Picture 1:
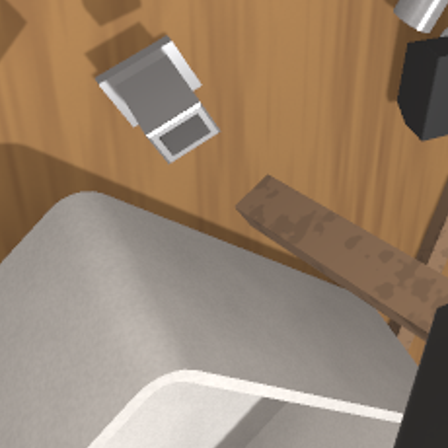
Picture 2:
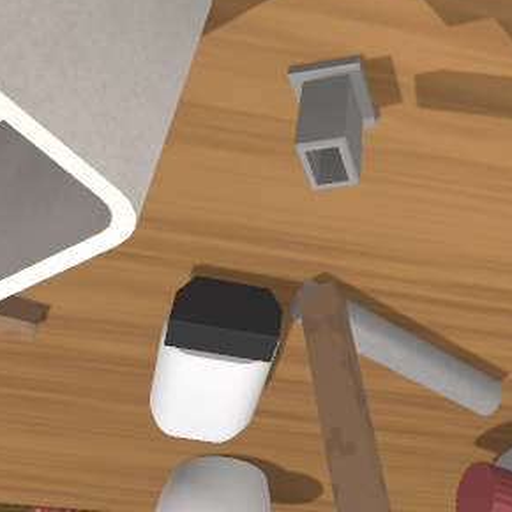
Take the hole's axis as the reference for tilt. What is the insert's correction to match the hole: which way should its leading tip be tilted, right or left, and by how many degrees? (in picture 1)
Right, 14 degrees
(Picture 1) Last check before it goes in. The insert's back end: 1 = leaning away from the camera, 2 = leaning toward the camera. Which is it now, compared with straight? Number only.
2
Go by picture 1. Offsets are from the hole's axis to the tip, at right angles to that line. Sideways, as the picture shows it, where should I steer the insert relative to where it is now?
Further left
